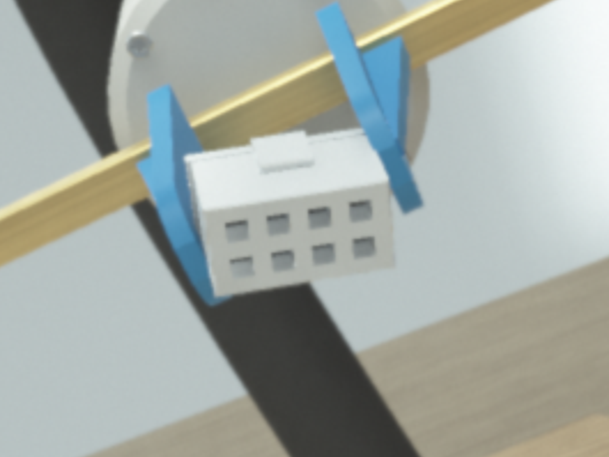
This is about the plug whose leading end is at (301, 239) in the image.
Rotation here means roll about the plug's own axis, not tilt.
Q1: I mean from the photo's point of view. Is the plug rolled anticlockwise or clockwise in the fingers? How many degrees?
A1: Clockwise, 18.6 degrees

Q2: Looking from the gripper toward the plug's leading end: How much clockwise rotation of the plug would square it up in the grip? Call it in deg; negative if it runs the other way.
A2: 18.6

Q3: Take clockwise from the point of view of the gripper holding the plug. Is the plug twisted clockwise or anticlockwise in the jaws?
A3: Anticlockwise

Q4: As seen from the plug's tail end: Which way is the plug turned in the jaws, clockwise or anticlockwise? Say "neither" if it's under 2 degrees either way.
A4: Anticlockwise
